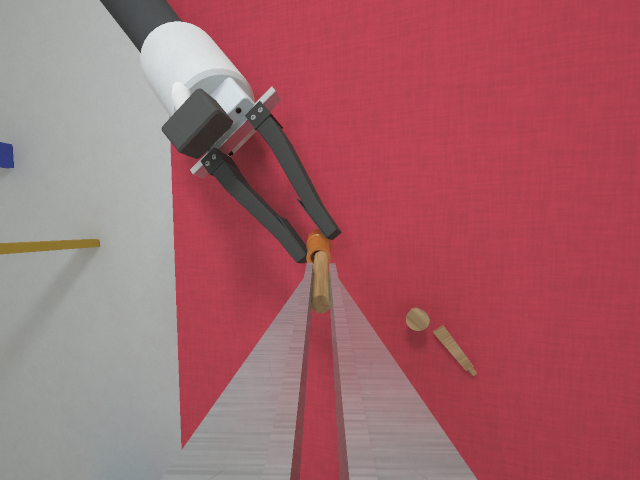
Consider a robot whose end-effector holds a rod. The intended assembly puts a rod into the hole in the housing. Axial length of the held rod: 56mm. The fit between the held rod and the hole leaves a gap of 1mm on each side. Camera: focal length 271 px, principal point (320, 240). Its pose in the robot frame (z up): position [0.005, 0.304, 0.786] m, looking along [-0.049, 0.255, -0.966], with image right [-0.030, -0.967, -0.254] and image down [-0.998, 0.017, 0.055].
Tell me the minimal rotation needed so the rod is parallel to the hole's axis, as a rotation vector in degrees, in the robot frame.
[0, 1, 0]
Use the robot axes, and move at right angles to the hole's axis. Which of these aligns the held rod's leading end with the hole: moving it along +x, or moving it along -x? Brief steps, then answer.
Move right ≈ -1.5 mm, along [-0.05, -0.97, -0.25]
Move farther from the camera ≈ 3.9 mm, along [-0.98, 0.10, -0.20]
x: -1.5 × -0.05 + 3.9 × -0.98 = -3.7 mm
=> -x
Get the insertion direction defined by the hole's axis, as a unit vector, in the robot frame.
[0.21, 0.24, -0.95]
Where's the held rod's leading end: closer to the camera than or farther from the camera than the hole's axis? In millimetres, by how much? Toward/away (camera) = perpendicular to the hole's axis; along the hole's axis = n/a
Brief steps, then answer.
Tip at (321, 257), hole at (318, 258)
Gap along the axis ≈ 9.5 mm
Pushed straight in, it lands at (321, 252)
Its miss has a component of 5.8 px closer to the camera
Scale that way ≈ 1.49 px/mm
Offset = 5.8 / 1.49 = 3.9 mm
=> closer, 3.9 mm
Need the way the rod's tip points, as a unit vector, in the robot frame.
[0.23, 0.24, -0.94]
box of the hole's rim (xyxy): [310, 251, 326, 265]
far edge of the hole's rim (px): (318, 265)
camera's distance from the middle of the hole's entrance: 17.4 cm
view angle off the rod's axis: 20°
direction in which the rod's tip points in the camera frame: [0.01, -0.28, 0.96]
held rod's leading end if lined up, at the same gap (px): (318, 263)
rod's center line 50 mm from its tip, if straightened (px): (320, 295)
